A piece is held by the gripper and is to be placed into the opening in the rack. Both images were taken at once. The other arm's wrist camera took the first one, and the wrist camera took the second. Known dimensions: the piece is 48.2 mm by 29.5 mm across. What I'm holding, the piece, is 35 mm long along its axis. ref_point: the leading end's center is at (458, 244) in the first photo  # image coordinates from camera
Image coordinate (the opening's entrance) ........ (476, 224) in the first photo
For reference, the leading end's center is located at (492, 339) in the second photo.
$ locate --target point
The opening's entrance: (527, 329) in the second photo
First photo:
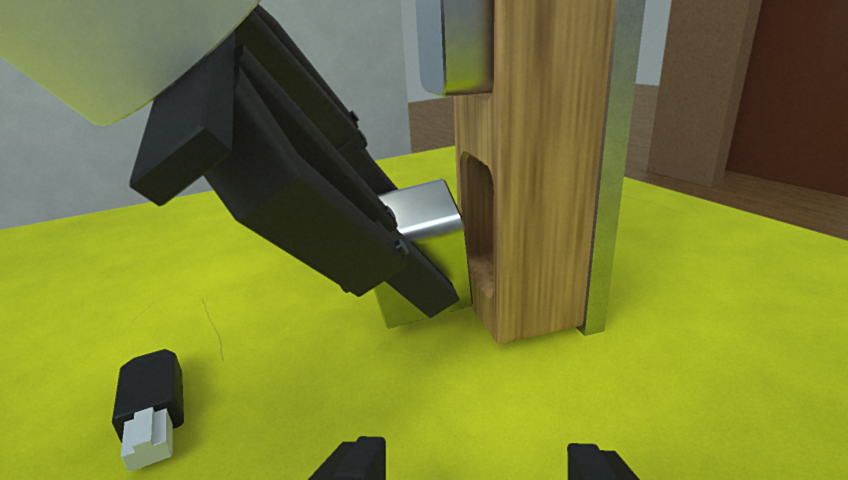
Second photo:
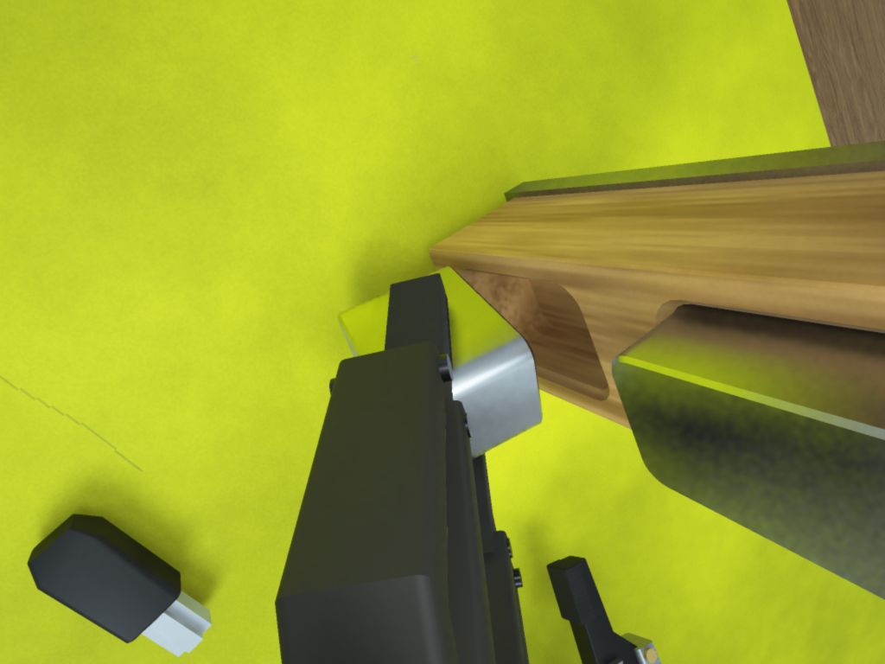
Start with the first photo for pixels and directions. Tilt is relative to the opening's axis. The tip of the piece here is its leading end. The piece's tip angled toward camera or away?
toward
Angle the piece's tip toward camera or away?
away
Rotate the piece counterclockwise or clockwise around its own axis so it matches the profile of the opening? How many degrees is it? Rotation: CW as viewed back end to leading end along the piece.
counterclockwise, 18 deg
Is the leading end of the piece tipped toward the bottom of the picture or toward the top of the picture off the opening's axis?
up
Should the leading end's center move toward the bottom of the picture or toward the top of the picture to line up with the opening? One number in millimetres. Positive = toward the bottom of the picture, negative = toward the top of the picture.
-6.3
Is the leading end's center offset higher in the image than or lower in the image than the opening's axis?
lower
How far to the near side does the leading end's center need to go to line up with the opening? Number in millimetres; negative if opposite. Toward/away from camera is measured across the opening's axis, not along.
2.8
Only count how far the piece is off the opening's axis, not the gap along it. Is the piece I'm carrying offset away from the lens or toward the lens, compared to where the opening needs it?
It's offset away from the lens.
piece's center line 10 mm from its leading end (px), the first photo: (433, 250)
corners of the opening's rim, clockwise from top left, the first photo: (461, 153), (491, 173), (491, 298), (464, 264)
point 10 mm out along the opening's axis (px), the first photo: (451, 228)
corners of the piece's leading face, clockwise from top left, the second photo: (447, 262), (533, 345), (544, 426), (464, 335)
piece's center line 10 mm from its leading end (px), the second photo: (460, 354)
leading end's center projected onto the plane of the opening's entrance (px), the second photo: (512, 325)
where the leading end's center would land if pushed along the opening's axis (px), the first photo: (476, 241)
